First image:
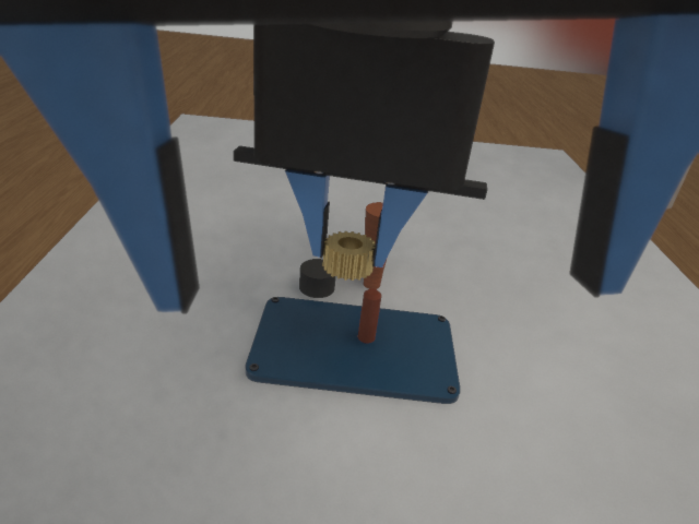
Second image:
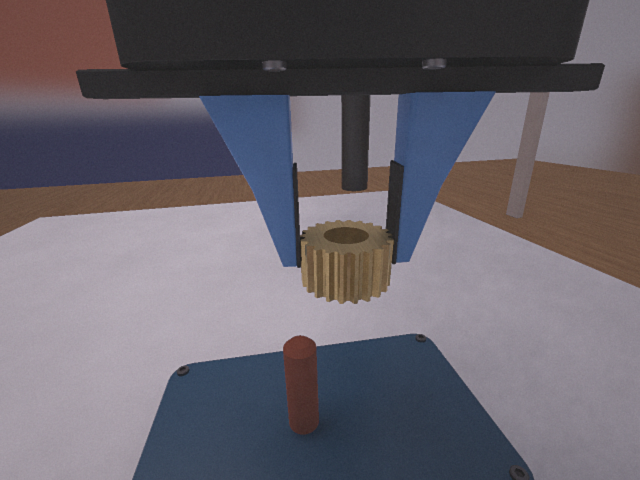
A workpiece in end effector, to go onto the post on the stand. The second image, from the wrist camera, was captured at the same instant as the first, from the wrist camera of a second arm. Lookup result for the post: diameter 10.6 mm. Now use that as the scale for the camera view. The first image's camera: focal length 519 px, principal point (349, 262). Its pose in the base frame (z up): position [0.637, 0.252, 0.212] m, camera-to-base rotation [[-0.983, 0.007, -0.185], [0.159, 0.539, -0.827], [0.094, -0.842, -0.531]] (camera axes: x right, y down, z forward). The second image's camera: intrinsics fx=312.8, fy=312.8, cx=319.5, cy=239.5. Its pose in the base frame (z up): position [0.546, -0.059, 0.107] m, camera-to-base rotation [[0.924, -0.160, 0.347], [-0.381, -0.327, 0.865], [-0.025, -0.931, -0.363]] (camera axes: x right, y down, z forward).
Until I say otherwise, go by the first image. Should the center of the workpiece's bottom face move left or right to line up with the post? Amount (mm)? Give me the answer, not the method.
Right, 15.7 mm
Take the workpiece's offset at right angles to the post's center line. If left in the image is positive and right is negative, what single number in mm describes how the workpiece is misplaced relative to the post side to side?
+15.7 mm
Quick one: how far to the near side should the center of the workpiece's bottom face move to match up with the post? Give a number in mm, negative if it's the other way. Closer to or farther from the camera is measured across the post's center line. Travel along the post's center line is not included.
-5.2
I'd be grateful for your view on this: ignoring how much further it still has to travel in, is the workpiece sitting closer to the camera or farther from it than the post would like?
closer
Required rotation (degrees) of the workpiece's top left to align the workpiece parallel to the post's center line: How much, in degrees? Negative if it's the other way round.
0
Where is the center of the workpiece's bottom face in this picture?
(347, 266)
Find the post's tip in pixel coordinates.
(373, 291)
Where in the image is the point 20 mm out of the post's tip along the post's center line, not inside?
(377, 262)
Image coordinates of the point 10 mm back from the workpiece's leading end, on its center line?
(349, 251)
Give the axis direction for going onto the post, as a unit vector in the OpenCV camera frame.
[-0.09, 0.84, 0.53]
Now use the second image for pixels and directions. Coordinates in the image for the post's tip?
(299, 341)
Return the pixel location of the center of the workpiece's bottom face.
(345, 279)
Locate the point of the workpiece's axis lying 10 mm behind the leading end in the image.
(345, 250)
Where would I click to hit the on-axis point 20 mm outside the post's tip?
(296, 285)
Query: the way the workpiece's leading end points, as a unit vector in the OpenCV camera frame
[0.02, 0.92, 0.39]
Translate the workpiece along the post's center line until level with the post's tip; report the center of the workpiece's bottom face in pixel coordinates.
(345, 326)
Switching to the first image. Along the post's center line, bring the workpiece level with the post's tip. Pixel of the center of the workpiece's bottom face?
(344, 293)
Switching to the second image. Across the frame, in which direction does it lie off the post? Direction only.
right
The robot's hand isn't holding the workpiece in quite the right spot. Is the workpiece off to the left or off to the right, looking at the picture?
It's off to the right.
